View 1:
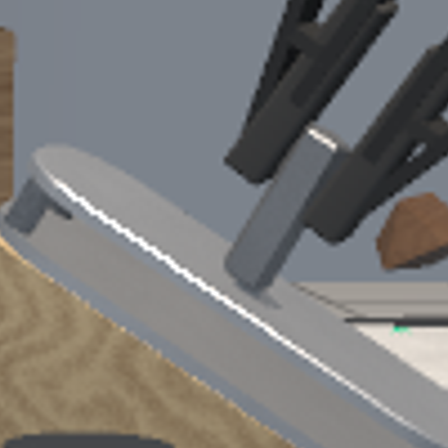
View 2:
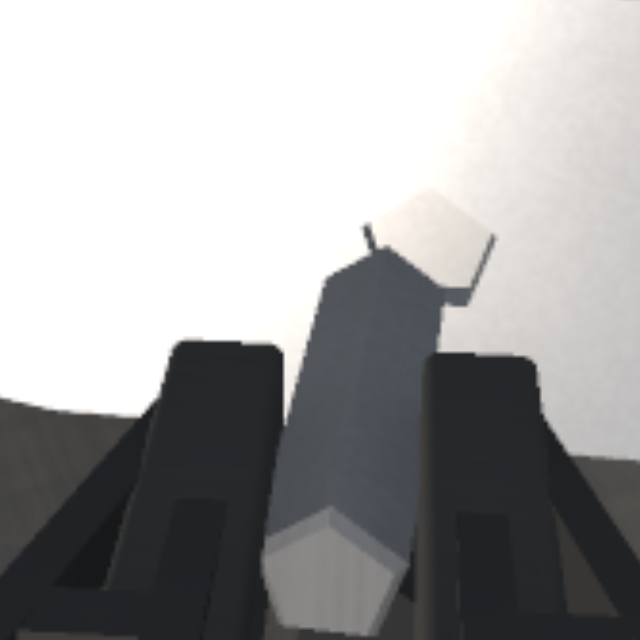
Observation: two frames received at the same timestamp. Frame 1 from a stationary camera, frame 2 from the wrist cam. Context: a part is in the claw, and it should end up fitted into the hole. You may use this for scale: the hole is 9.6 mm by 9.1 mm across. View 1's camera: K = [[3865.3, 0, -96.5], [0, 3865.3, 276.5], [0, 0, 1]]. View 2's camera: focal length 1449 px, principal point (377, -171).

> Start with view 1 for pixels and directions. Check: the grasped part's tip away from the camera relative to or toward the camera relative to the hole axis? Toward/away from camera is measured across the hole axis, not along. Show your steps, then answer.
View 1: tip at (242, 277), hole at (256, 293)
View 2: tip at (385, 296), hole at (428, 251)
Let g be the gap along the axis, d the offset away from view 1's camera, and s the offset to the right in view 1
s ≈ -3.1 mm
In view 1 it looks 0.9 mm out along the axis: 0.98 g + 0.22 d = 0.9
In view 2 it looks 3.4 mm out along the axis: 0.49 g - 0.86 d - 0.16 s = 3.4
Solving: g = 1.5 mm, d = -2.5 mm
Answer: toward

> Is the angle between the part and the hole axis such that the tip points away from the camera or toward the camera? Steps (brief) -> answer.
If it were straight, the part would be seen about 78° from end-on
It's seen about 75° from end-on
Its rear end leans 78 - 75 = 3° toward the camera, so its tip points away from the camera
Answer: away

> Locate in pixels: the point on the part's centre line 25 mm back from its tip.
(324, 143)

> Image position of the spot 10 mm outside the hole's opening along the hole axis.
(290, 240)

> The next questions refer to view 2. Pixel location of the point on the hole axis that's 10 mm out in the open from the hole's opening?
(418, 331)

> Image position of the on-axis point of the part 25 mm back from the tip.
(331, 563)

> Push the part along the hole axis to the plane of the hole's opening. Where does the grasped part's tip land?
(387, 285)

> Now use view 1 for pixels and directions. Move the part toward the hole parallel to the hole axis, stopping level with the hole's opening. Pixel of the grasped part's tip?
(237, 285)

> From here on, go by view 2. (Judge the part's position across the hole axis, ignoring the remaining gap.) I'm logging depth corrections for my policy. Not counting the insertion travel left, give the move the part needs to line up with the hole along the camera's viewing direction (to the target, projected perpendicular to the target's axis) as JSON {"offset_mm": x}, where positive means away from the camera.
{"offset_mm": -3.1}

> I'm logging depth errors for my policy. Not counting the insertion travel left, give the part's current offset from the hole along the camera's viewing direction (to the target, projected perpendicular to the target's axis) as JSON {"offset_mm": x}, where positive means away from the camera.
{"offset_mm": 3.1}
